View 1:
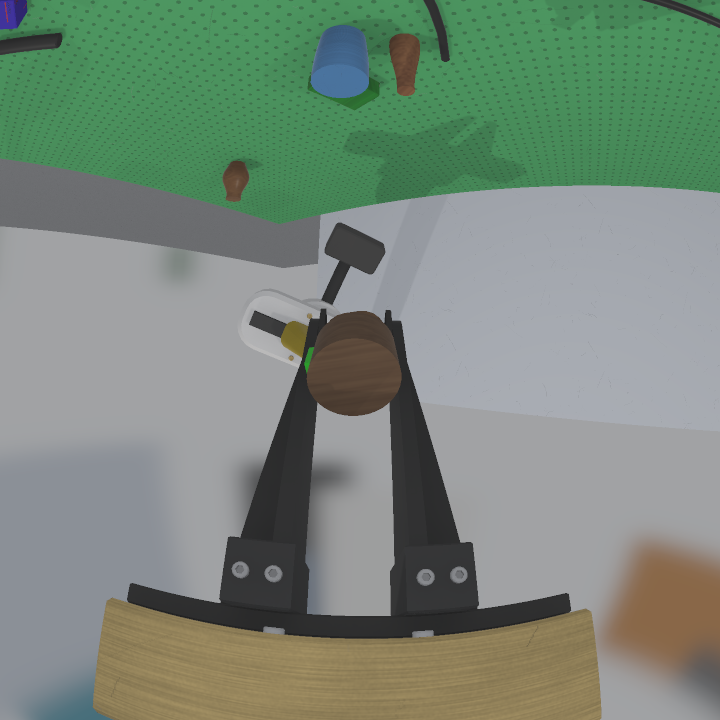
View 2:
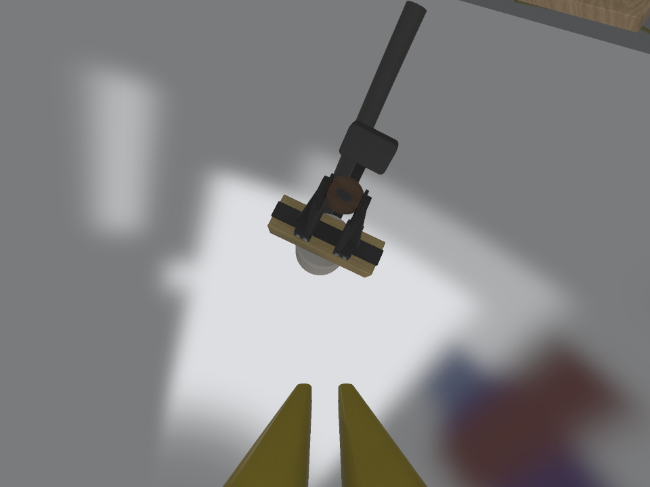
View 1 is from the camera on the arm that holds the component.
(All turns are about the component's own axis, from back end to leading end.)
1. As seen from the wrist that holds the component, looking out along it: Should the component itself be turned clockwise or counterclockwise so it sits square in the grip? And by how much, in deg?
11° clockwise

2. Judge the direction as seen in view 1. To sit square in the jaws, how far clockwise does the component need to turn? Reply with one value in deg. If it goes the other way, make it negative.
11

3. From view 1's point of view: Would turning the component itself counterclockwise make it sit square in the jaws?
No
